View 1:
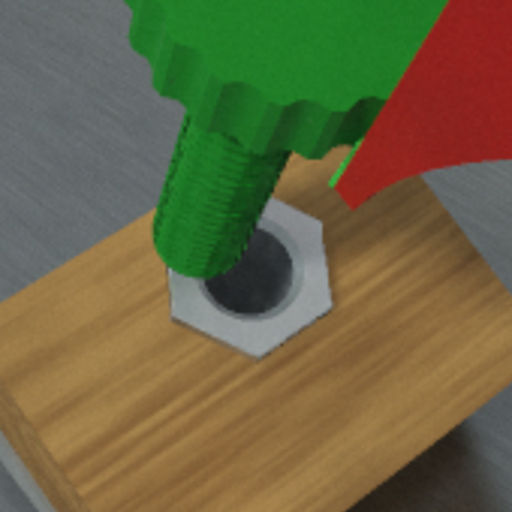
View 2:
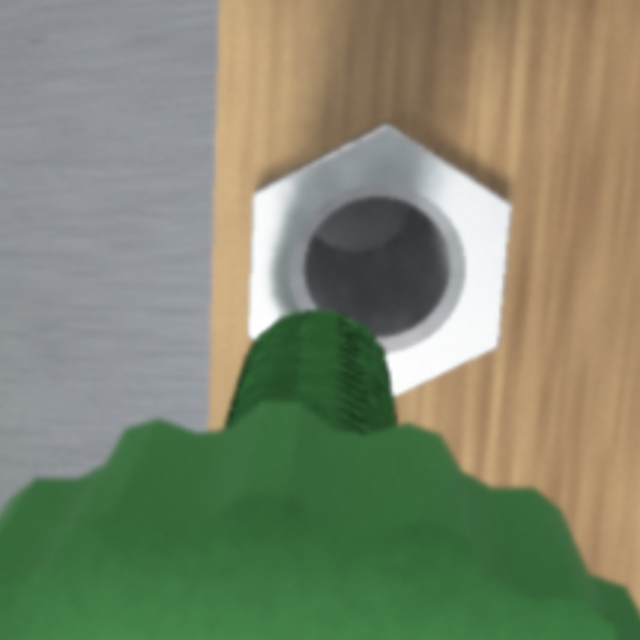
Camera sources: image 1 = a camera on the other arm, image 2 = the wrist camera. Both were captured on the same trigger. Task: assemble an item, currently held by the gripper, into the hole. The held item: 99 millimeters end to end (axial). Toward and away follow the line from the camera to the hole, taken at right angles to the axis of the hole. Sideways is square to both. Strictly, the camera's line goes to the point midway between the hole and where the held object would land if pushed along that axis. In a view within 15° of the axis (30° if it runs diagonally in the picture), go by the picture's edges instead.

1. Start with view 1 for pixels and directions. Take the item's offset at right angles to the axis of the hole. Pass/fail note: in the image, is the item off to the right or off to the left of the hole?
Off to the left
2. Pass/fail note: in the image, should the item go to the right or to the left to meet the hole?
To the right
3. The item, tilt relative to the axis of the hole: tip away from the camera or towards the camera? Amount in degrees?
3.0° towards
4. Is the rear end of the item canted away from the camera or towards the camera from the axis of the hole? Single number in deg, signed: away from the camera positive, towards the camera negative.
3.0
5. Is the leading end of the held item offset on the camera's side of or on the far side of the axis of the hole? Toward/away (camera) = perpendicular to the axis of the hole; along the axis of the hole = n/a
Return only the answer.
Camera's side
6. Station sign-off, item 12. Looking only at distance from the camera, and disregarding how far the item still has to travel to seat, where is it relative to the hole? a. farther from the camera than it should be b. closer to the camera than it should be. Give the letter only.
b
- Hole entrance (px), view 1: [249, 266]
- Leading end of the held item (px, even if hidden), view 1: [197, 236]
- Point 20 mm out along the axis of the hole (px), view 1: [267, 236]
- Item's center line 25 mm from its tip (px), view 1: [217, 184]
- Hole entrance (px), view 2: [378, 271]
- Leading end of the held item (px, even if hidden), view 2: [315, 380]
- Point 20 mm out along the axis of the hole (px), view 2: [388, 309]
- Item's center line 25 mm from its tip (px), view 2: [309, 445]
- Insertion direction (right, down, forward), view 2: [0.03, -0.28, 0.96]
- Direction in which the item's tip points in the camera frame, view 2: [0.07, -0.24, 0.97]
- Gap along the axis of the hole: 16.3 mm
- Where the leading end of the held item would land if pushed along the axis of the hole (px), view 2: [313, 343]
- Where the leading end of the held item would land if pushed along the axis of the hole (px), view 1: [186, 261]
